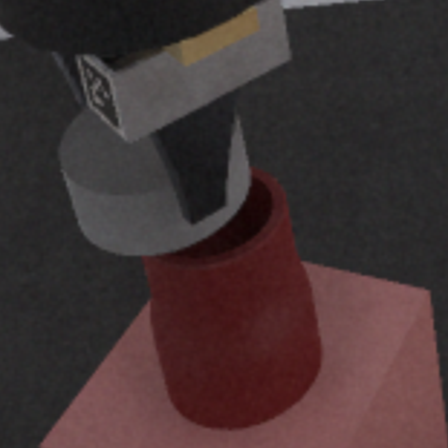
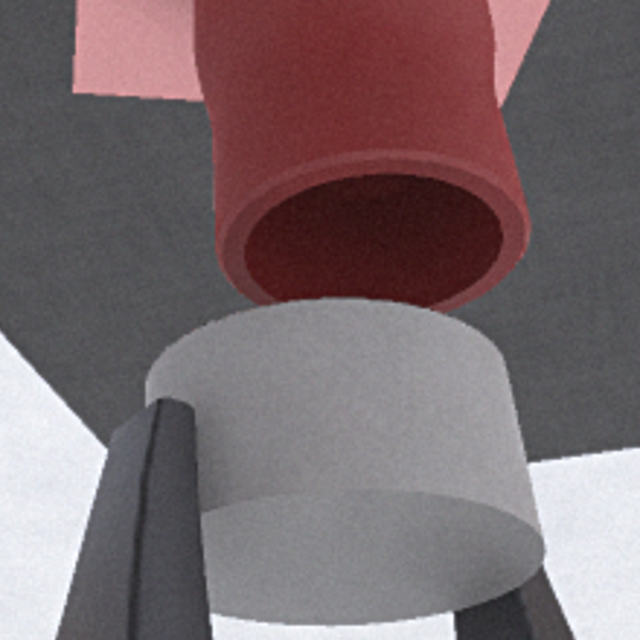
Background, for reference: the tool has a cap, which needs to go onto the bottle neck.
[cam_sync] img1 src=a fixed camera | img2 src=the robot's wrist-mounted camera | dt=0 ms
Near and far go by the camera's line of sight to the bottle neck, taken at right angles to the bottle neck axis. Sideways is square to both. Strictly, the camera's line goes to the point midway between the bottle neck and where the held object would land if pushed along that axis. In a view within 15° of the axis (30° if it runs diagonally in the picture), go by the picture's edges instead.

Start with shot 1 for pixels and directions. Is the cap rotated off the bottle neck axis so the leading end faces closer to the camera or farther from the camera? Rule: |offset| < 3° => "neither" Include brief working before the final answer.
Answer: If it were straight, the cap would be seen about 50° from end-on
It's seen about 49° from end-on
Its back end leans 50 - 49 = 1° closer to the camera, so its leading end points farther from the camera
So: neither
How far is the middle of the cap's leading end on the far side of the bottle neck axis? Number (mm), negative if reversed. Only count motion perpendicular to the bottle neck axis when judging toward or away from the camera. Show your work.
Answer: Shot 1: leading end at (164, 192), bottle neck at (211, 212)
Shot 2: leading end at (323, 387), bottle neck at (372, 251)
Let g be the gap along the axis, d the offset away from shot 1's camera, and s the offset to the right in shot 1
s ≈ -9.5 mm
In shot 1 it looks 7.4 mm out along the axis: 0.75 g + 0.66 d + 0.01 s = 7.4
In shot 2 it looks 14.1 mm out along the axis: 0.85 g - 0.49 d - 0.21 s = 14.1
Solving: g = 12.6 mm, d = -2.9 mm
So: -2.9
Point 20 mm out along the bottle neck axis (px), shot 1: (198, 149)
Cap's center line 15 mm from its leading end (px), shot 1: (152, 144)
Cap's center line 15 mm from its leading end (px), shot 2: (337, 528)
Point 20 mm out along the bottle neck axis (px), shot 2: (397, 420)
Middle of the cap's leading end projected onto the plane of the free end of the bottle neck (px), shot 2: (313, 287)
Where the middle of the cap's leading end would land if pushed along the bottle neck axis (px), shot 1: (174, 232)
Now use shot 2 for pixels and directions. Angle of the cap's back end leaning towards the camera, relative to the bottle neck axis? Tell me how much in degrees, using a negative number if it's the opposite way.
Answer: -1
